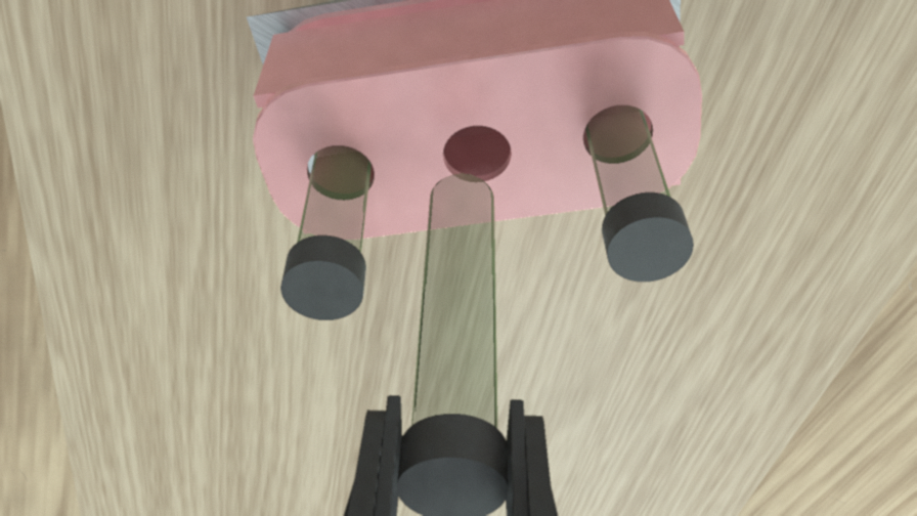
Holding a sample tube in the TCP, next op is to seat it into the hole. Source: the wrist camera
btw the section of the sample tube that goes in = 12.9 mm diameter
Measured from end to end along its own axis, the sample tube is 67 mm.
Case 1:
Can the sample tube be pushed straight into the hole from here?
Not yet. Shift the sample tube 0.35 cm right and 0.24 cm away from the camera. Then push it straight in.
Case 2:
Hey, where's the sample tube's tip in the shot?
(462, 197)
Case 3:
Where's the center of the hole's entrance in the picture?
(477, 154)
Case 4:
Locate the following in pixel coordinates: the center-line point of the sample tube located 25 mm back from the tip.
(459, 282)
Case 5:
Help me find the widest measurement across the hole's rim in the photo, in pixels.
69
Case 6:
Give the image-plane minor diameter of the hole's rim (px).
57
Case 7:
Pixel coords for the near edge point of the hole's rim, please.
(476, 125)
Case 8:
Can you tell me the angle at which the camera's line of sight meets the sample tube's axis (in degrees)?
37
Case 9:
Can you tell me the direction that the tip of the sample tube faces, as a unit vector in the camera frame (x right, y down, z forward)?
[0.03, -0.66, 0.75]
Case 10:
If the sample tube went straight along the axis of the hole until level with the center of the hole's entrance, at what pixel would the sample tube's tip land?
(460, 146)
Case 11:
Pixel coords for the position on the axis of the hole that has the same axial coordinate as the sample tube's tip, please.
(479, 206)
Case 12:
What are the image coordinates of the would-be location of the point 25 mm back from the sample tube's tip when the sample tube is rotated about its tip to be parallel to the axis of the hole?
(464, 283)
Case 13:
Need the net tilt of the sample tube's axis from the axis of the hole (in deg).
2
